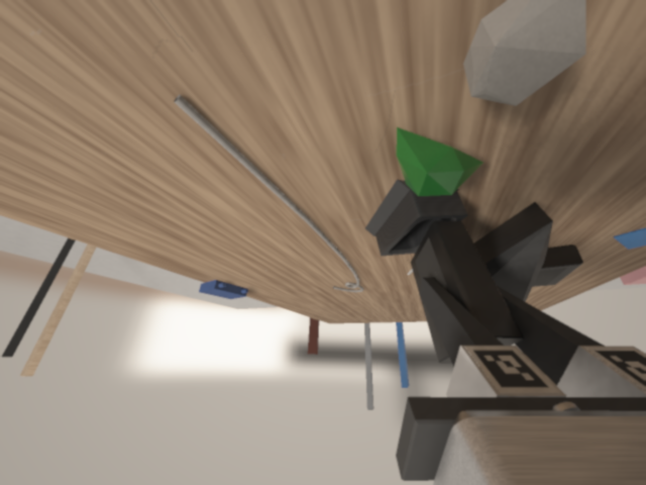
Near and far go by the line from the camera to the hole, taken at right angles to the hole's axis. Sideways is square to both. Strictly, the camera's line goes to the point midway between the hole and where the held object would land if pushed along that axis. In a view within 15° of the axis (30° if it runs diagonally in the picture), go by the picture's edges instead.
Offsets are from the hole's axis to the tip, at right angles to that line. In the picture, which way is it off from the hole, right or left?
right
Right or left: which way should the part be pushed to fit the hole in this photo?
It should be pushed to the left.
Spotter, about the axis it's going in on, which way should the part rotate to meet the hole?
Clockwise
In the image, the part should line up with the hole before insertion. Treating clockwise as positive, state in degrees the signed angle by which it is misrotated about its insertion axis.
-7°
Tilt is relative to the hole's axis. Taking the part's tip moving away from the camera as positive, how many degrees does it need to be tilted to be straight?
-19°
